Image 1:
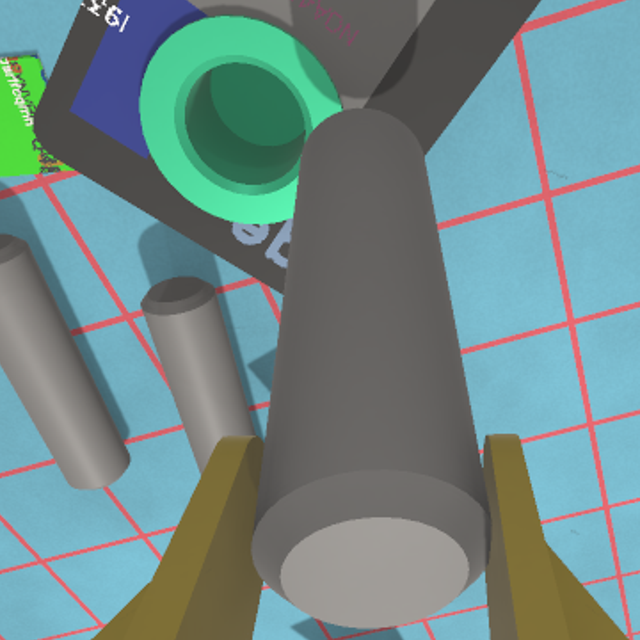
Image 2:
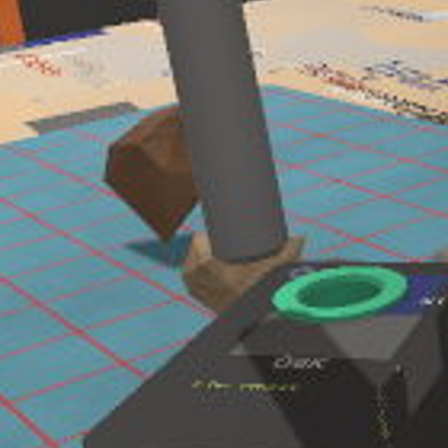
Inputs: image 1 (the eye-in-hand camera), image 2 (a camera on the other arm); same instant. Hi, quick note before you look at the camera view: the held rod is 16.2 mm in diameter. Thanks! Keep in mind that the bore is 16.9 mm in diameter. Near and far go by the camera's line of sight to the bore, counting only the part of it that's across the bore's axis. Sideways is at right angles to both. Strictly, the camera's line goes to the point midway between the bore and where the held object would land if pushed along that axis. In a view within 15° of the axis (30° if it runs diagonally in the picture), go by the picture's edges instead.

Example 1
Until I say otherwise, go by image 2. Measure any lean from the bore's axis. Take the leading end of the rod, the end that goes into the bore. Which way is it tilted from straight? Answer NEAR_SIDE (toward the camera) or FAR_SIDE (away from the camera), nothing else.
NEAR_SIDE
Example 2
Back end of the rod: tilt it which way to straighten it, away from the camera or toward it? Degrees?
Toward the camera, 5°
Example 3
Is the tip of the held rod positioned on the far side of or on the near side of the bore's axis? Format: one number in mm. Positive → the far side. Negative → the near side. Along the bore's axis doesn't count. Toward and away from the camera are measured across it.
-1.8
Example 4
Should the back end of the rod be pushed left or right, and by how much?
Right, 3°
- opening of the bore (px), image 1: (244,129)
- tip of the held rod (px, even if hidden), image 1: (363,165)
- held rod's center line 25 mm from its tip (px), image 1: (366,264)
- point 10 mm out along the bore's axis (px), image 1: (232,151)
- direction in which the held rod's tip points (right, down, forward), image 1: [-0.09, -0.67, 0.74]
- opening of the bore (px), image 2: (340,290)
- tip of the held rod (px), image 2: (252,255)
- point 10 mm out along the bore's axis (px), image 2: (334,246)
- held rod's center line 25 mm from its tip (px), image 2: (227,137)
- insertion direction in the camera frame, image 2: [0.10, 0.94, 0.34]
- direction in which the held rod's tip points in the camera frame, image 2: [0.16, 0.95, 0.27]
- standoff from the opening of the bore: 11.3 mm
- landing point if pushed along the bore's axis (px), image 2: (260,305)
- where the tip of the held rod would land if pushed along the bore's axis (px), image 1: (365,139)
